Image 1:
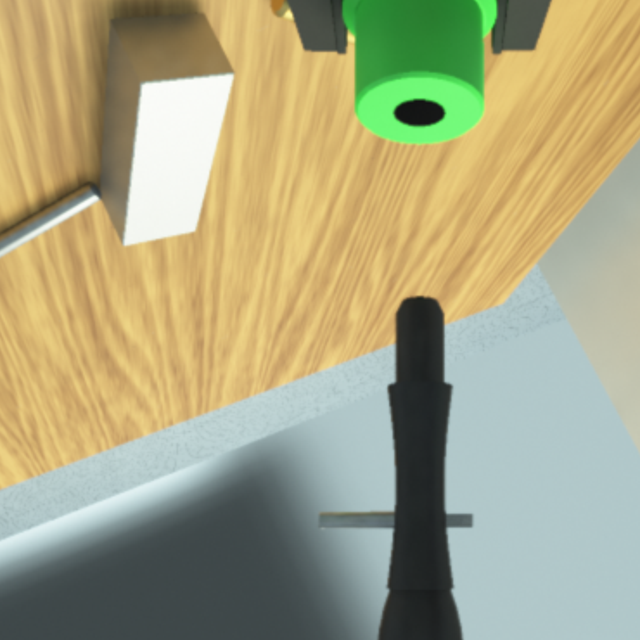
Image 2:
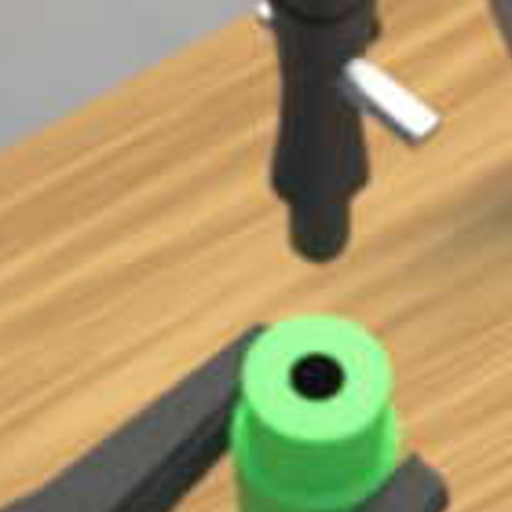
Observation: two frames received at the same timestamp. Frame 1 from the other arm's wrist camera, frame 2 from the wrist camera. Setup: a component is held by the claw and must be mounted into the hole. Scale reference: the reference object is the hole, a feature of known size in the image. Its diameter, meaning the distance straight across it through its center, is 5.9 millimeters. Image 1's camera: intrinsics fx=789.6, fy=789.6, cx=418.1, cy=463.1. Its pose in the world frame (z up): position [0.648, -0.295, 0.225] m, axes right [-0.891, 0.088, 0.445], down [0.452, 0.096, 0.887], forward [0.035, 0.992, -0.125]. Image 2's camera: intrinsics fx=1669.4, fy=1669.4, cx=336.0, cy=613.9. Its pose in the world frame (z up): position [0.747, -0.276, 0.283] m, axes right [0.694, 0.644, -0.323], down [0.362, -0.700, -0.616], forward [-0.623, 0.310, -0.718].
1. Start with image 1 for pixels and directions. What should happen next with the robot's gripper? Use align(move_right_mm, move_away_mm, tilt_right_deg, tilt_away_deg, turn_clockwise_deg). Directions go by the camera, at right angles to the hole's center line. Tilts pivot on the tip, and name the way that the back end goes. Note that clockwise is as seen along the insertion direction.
align(0.0, 0.0, 0, 0, 0)
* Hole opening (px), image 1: (419, 113)
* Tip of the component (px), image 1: (419, 301)
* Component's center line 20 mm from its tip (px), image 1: (420, 479)
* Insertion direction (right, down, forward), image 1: [0.00, -1.00, 0.10]
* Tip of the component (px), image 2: (318, 245)
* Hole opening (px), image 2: (316, 376)
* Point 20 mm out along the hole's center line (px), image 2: (319, 260)
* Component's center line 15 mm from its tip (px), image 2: (320, 134)
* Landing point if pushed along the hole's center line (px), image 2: (316, 376)
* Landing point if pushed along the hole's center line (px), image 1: (419, 113)
